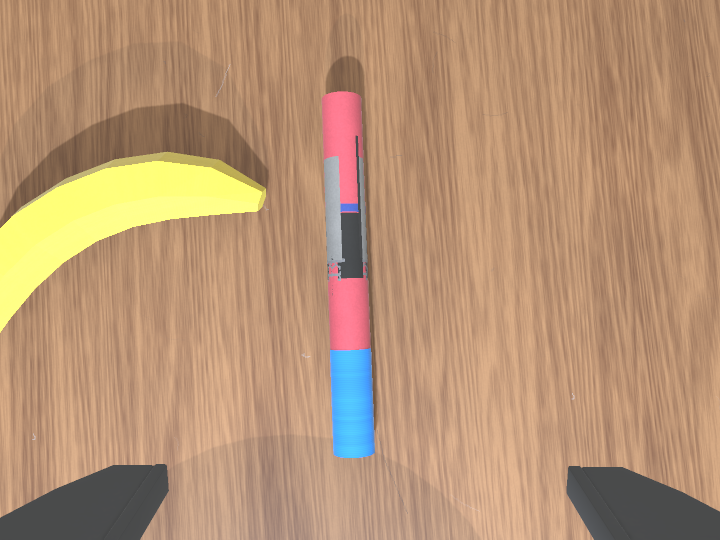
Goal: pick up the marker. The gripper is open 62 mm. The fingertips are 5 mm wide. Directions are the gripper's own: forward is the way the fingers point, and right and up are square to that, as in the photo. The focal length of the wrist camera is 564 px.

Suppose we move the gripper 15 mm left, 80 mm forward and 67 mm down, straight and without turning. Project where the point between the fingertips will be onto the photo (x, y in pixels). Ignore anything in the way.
(320, 527)

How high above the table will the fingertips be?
46 mm

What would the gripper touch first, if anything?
Nothing

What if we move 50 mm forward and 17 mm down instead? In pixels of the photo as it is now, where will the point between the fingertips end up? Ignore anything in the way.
(366, 429)

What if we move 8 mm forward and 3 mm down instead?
(366, 470)
